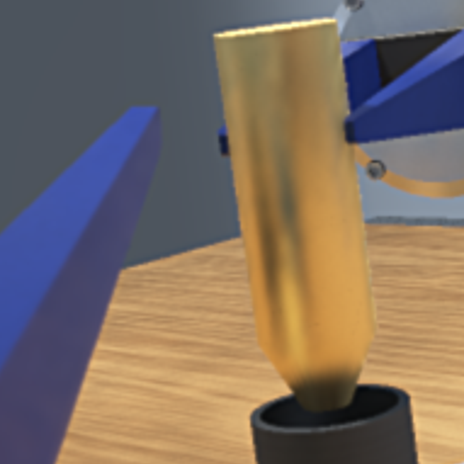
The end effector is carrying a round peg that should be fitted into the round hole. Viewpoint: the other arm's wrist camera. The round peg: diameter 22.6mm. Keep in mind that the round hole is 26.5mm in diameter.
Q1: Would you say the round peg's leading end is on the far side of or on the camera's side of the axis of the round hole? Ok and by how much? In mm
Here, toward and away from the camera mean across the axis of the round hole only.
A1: 1.5 mm to the far side
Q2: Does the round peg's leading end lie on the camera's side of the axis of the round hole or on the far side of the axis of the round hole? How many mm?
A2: 1.5 mm to the far side
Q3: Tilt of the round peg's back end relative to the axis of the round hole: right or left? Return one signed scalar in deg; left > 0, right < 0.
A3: 0
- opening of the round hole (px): (329, 406)
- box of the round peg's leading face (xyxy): [303, 397, 350, 411]
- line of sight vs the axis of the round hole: 75 degrees
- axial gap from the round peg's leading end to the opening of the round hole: 0.2 mm
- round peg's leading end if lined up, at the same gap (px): (329, 406)
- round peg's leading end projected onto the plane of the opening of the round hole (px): (326, 405)
